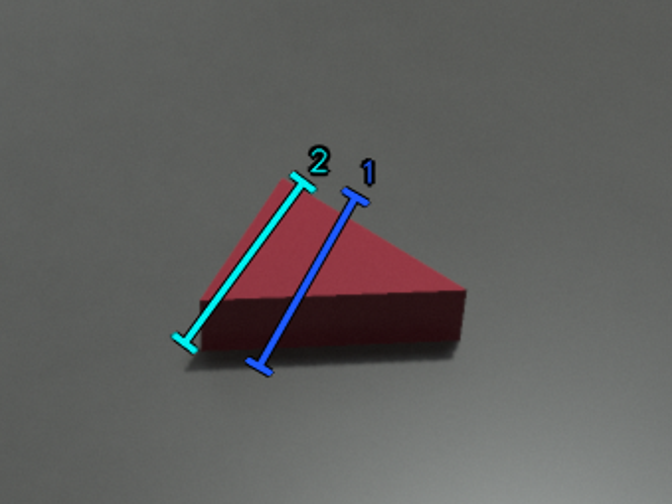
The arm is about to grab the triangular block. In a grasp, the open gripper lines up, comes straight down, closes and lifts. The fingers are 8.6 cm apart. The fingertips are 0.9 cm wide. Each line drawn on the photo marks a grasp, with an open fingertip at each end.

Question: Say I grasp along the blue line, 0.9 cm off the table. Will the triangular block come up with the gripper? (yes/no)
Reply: yes
